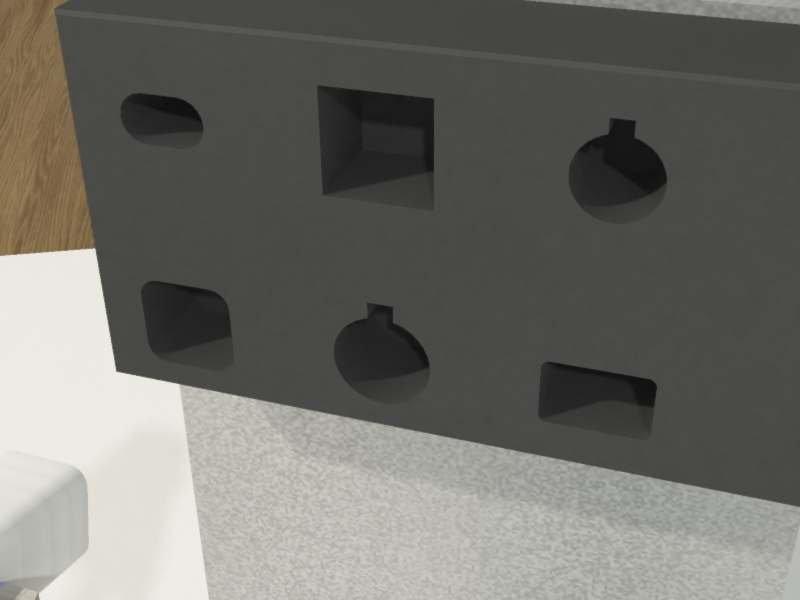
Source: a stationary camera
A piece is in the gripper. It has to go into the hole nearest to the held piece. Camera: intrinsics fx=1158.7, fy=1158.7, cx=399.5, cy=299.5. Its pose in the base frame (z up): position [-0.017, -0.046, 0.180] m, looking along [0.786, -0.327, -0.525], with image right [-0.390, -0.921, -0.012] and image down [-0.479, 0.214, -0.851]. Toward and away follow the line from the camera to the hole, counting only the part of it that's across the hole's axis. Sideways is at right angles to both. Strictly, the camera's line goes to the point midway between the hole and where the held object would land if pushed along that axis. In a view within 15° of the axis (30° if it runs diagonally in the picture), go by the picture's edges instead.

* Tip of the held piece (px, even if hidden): [46, 500]
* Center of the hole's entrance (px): [187, 326]
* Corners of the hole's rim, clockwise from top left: [138, 277], [227, 292], [235, 374], [150, 358]
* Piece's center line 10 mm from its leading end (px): [5, 532]
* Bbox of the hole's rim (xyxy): [138, 277, 235, 374]
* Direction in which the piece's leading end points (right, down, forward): [0.32, -0.31, 0.90]
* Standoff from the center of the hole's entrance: 36.2 mm
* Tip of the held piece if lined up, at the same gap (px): [72, 455]
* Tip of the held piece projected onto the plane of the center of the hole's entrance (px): [161, 369]
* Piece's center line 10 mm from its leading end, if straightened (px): [8, 544]
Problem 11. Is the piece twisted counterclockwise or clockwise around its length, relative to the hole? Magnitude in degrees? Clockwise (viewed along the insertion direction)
Clockwise, 1°
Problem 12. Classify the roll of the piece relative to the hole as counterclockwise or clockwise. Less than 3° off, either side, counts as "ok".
ok
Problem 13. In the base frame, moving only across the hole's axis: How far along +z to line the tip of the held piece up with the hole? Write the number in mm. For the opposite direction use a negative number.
+10.3
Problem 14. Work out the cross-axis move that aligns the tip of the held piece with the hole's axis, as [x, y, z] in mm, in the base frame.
[-4.3, -4.8, 10.3]
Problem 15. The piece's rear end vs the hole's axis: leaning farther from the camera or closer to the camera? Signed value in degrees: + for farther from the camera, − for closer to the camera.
-9
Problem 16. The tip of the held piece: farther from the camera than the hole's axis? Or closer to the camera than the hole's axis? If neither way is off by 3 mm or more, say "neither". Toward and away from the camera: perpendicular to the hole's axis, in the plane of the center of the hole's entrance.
Farther
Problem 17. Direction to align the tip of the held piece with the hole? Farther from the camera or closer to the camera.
Closer
